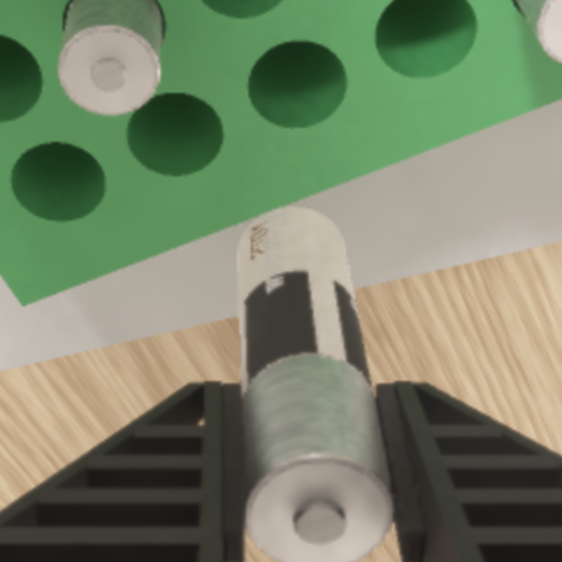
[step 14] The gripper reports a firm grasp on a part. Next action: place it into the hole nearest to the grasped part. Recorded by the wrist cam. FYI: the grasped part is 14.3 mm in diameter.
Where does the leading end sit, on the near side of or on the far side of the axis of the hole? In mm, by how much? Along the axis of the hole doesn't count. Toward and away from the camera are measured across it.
far side, 3 mm
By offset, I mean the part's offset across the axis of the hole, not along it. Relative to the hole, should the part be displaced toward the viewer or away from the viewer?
Toward the viewer
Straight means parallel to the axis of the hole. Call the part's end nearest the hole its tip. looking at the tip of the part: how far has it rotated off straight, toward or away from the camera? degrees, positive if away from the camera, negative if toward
+7°
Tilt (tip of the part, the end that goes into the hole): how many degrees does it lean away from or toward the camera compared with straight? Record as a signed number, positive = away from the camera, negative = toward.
7°
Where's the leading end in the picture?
x=291, y=253
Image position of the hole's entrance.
x=297, y=85
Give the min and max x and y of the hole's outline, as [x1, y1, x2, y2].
[247, 40, 347, 128]
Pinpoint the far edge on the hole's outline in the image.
x=303, y=127
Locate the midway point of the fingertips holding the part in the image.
x=307, y=396
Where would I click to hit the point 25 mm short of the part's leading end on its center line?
x=302, y=363
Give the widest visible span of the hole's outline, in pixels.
100 px
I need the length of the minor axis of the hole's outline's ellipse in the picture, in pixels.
87 px
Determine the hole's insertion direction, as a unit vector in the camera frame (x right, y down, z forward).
[-0.03, -0.57, 0.82]
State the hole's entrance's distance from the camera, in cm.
18.7 cm
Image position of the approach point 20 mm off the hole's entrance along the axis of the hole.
x=308, y=152
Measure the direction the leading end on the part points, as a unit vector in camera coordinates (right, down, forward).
[0.00, -0.46, 0.89]
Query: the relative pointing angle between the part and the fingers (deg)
0°
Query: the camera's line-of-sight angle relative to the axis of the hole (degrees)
29°
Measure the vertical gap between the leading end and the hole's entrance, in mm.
39 mm
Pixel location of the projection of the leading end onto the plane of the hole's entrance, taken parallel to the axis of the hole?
x=272, y=108
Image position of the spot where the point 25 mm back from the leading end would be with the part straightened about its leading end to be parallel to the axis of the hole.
x=307, y=383
